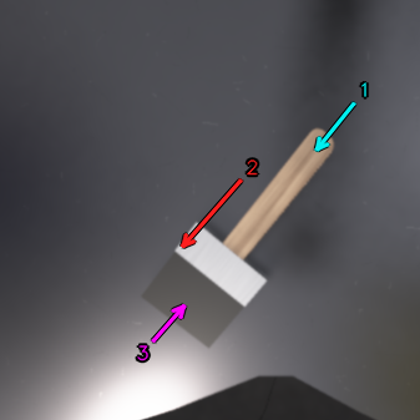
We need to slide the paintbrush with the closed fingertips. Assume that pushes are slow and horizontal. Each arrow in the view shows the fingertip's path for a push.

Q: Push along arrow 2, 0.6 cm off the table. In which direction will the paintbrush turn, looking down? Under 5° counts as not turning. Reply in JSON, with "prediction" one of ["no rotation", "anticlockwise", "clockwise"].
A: {"prediction": "anticlockwise"}
